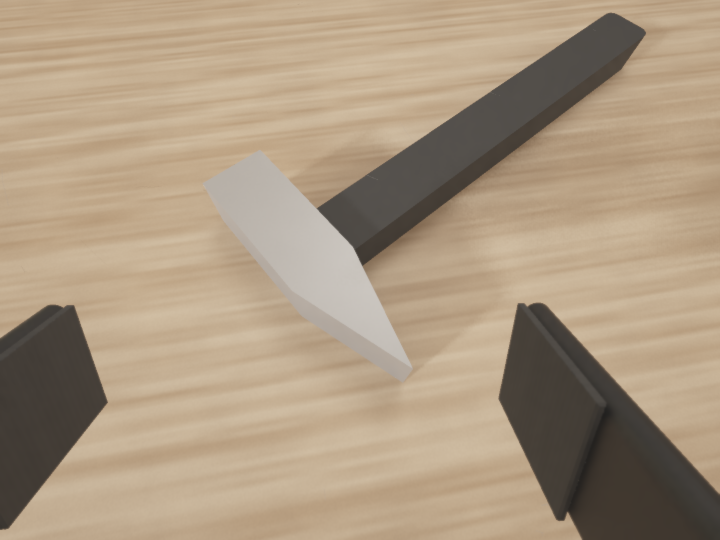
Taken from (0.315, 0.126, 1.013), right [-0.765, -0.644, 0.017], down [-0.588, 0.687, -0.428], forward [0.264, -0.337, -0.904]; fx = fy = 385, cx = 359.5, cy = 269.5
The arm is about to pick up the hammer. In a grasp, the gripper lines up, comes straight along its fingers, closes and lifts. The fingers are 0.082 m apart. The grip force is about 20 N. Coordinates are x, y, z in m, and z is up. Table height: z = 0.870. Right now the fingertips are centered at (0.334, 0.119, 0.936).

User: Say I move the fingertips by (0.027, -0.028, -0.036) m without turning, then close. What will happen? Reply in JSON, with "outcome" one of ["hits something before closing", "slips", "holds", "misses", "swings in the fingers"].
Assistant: {"outcome": "slips"}
